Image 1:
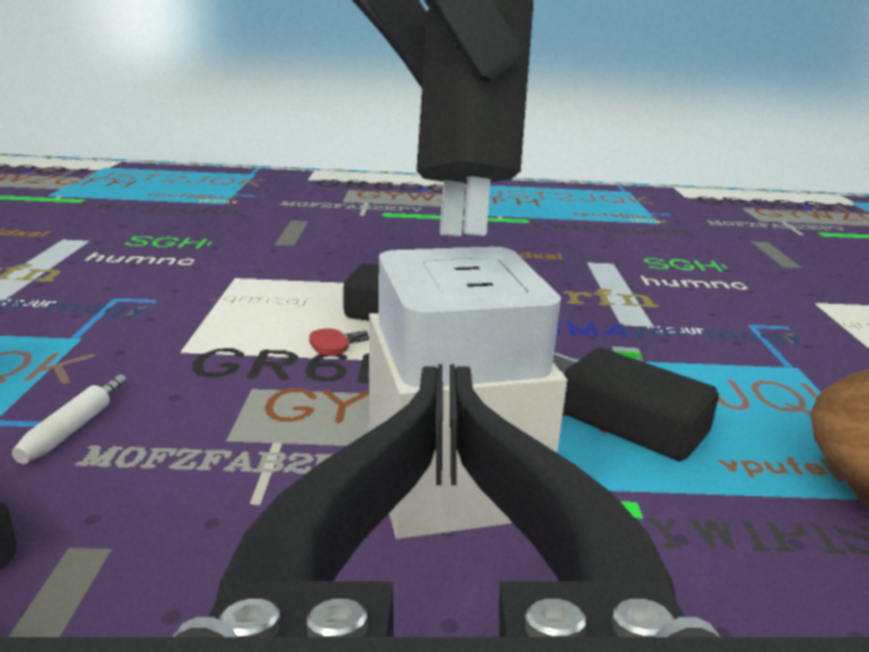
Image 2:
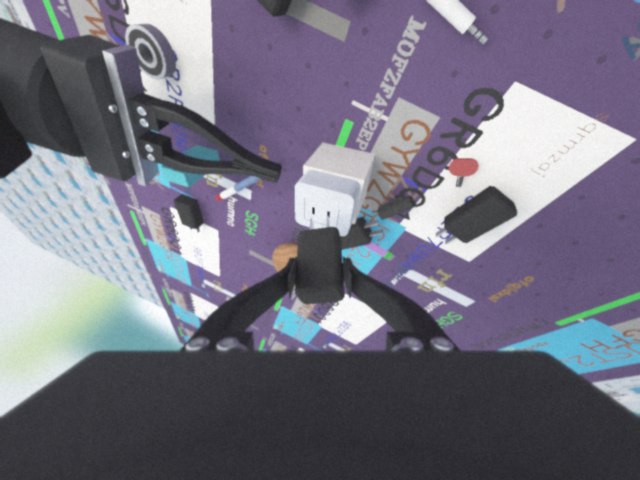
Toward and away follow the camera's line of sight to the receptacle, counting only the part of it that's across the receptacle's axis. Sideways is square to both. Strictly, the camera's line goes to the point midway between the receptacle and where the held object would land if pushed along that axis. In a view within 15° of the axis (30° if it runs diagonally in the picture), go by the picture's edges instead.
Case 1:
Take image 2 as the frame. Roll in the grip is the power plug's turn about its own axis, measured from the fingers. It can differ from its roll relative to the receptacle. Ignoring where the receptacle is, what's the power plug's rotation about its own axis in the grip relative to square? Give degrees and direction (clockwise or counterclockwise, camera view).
12° counterclockwise

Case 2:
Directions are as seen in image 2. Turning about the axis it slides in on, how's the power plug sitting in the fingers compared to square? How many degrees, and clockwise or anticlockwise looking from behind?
12 degrees anticlockwise

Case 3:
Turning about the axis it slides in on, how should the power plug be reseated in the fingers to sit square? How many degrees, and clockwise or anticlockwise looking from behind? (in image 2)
12 degrees clockwise

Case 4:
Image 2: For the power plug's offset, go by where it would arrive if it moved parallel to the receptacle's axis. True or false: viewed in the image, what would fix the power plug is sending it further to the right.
False

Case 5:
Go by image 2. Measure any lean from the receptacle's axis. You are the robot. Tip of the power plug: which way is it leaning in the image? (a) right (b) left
b

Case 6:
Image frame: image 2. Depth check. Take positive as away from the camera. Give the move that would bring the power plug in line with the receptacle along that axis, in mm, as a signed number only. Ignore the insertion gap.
+3.8

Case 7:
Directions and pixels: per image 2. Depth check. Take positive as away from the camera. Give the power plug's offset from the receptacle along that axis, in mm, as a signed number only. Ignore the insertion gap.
-3.8

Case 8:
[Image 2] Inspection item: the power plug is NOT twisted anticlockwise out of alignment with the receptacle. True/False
False

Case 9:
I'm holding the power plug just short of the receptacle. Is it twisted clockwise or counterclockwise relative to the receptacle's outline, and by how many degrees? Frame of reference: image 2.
Counterclockwise, 15 degrees.

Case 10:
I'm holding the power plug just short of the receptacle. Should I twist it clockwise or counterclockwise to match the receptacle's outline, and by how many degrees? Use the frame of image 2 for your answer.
Clockwise, 15 degrees.
